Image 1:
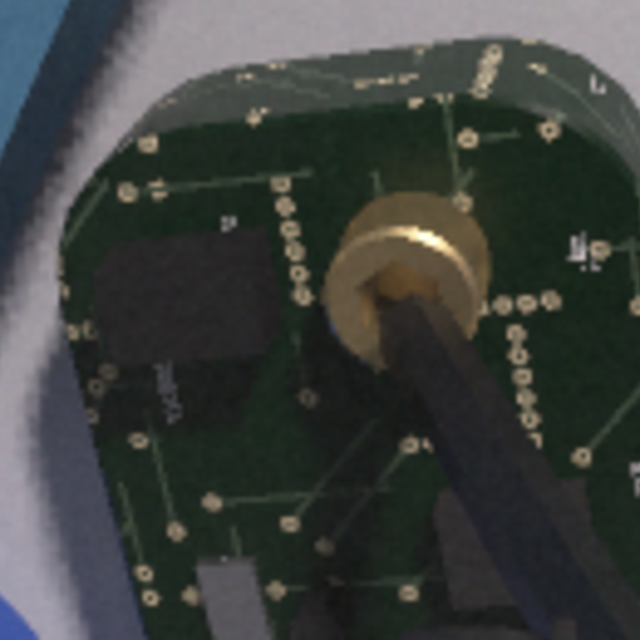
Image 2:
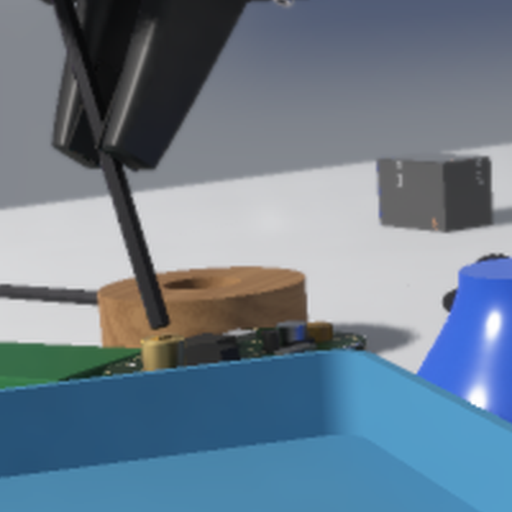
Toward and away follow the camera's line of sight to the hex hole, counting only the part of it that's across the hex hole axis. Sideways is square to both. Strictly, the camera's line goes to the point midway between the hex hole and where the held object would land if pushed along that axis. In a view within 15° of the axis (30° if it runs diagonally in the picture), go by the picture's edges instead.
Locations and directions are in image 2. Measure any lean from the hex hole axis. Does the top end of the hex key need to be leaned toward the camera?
Yes

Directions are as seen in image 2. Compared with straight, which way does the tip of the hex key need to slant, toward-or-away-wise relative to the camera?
Away from the camera

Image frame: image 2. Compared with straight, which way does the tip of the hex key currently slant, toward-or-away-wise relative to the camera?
Toward the camera

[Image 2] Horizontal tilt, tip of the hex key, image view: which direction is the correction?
Left

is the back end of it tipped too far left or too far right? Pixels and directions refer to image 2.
left

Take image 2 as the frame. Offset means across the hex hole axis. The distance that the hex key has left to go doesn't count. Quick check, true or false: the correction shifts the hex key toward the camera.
True

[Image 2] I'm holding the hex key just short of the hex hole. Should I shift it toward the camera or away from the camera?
I should shift it toward the camera.

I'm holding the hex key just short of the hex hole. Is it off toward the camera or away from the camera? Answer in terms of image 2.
It's off away from the camera.
